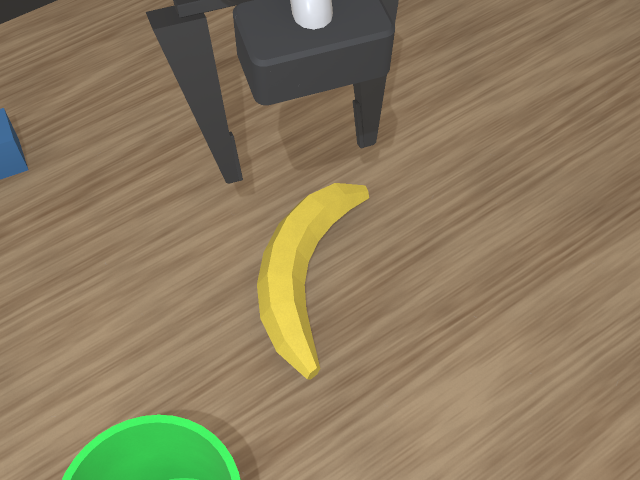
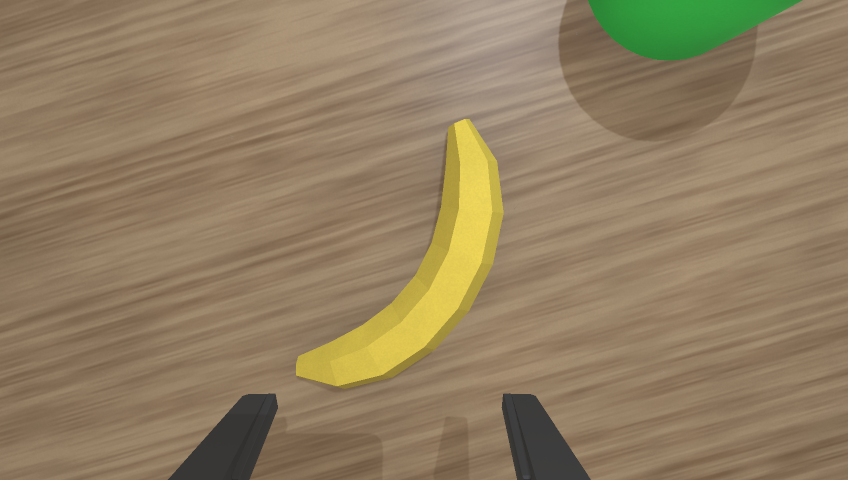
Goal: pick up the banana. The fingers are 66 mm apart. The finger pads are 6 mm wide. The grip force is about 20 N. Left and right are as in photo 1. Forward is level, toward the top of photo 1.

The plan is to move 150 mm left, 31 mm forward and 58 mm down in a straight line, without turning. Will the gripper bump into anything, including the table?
No.
